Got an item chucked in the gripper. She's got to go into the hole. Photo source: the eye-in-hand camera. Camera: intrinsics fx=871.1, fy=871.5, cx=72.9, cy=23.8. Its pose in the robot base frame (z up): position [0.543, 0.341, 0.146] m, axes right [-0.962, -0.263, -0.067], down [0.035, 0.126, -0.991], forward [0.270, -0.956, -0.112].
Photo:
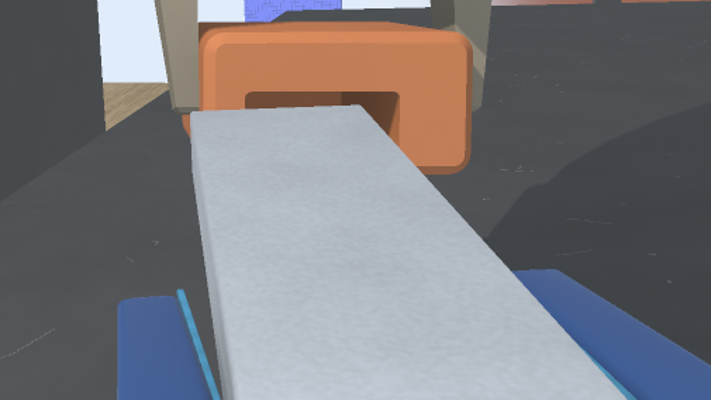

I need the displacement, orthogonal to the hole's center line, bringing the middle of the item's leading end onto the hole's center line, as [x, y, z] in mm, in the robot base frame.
[-13.3, -3.4, -1.6]
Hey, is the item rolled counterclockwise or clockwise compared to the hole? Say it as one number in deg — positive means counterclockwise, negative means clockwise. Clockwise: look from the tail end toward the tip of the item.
+3
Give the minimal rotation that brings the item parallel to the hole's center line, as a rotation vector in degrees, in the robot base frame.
[6, 1, 5]
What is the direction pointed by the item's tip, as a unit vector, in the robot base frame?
[0.17, -0.98, 0.05]
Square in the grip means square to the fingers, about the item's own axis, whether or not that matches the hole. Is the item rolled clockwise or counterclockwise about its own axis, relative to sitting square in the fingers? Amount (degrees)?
Counterclockwise, 1 degree
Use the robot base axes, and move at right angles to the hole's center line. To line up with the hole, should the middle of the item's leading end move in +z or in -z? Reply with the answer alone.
-z
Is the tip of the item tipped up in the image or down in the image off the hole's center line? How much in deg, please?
Up, 7 degrees
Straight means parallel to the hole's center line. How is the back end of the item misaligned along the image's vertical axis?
Tilted down
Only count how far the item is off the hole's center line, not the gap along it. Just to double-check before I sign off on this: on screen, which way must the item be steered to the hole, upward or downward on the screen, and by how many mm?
Downward, 0.7 mm
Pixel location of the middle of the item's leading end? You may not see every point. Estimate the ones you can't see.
(276, 140)
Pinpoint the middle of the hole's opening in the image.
(322, 124)
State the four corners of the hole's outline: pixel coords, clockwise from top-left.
(245, 91), (400, 91), (398, 156), (244, 156)
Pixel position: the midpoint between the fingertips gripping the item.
(337, 306)
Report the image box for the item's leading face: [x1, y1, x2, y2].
[189, 104, 363, 175]
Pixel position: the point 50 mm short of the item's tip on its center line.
(334, 266)
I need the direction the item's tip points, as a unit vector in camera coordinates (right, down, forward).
[0.09, -0.17, 0.98]
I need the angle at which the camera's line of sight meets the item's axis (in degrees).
19 degrees
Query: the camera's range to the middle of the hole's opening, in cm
18.3 cm
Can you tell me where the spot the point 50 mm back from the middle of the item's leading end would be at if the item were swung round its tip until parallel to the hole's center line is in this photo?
(367, 220)
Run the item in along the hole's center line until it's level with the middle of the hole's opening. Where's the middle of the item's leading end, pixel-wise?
(252, 120)
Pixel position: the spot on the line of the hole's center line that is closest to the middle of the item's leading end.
(355, 145)
